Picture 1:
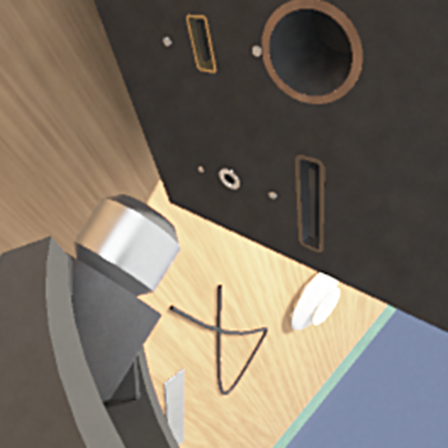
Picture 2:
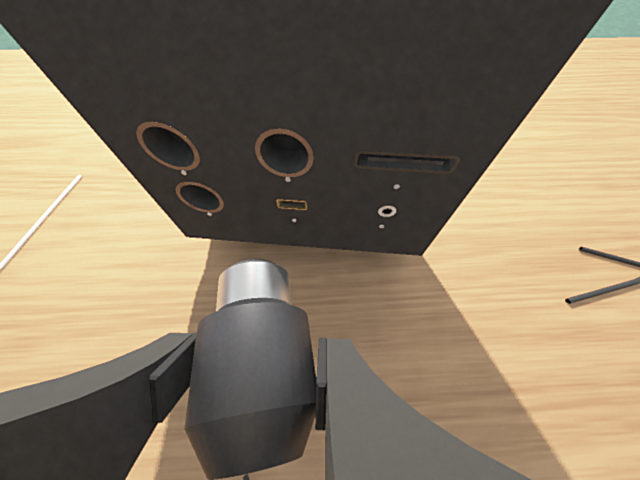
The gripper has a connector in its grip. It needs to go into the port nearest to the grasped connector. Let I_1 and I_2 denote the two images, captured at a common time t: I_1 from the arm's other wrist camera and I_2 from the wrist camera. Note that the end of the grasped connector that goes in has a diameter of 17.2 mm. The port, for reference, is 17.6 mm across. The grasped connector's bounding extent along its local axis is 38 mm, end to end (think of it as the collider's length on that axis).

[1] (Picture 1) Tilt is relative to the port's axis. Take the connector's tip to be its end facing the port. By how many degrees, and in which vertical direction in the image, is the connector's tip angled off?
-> 13.5° up

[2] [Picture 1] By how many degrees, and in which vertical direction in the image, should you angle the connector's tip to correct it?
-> 13.5° down

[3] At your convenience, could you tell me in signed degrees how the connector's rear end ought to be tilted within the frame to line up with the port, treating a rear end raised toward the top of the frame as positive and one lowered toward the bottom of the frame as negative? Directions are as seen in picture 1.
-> +13.5°

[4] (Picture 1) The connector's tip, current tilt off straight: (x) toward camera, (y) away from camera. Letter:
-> x
